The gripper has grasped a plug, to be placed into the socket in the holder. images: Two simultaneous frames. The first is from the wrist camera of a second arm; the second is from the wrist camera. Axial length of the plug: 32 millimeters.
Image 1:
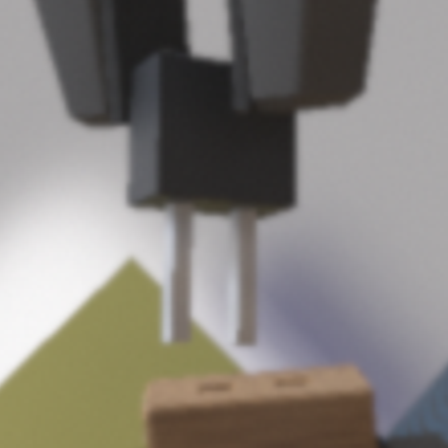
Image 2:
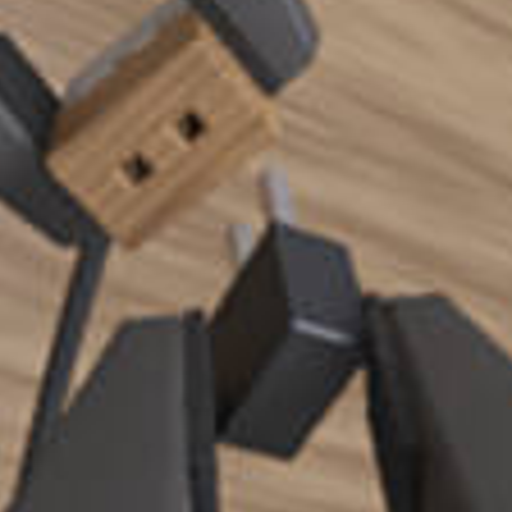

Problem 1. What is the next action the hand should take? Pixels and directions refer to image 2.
Tilt the plug's rear end 4° left and 14° closer to the camera, pivoting on its leading end. Twist it 24° clockwise, as seen from its rear end. Move the plug 10.0 mm left and 5.8 mm closer to the camera. Then push it straight in.
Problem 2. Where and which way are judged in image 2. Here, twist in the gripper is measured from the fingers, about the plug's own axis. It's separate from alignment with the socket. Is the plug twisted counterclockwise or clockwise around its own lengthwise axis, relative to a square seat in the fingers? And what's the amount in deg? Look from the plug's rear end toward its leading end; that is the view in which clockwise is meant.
Clockwise, 31°
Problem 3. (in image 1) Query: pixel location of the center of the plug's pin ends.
[209, 343]
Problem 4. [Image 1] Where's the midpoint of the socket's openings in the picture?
[255, 384]
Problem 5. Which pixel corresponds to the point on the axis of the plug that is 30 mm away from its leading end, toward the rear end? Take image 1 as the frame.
[212, 83]
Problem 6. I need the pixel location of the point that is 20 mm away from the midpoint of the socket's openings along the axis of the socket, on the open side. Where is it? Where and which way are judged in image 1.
[240, 191]
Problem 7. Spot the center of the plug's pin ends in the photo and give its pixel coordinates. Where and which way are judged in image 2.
[253, 203]
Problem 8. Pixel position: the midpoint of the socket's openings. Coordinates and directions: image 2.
[162, 150]
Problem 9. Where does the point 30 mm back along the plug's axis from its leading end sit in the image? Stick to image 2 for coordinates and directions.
[290, 385]
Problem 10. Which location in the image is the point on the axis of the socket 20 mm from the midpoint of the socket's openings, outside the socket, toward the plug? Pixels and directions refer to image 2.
[160, 219]
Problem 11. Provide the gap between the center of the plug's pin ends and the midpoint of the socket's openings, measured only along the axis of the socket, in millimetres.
3.0 mm
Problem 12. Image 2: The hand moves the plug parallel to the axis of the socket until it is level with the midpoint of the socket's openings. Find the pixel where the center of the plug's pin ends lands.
[252, 193]
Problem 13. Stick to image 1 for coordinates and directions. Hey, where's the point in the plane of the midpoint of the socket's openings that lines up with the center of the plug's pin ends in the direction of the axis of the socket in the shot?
[211, 369]
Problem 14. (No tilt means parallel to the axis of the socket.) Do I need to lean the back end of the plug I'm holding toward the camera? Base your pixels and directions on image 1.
Yes.
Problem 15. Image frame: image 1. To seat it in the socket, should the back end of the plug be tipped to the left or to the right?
left
